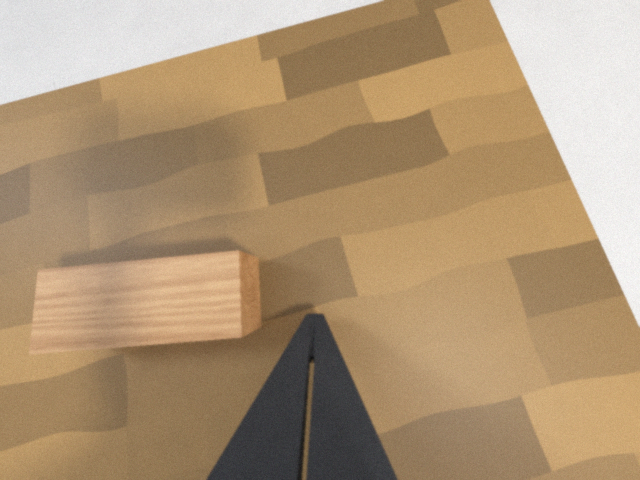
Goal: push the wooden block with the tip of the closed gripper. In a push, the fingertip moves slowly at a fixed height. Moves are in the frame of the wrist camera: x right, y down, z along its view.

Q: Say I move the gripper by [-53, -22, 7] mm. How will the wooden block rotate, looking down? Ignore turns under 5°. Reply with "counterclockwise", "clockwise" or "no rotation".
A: counterclockwise

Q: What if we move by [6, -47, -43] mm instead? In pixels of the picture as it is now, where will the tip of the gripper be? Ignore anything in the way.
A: [334, 199]

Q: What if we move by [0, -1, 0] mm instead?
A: [315, 314]
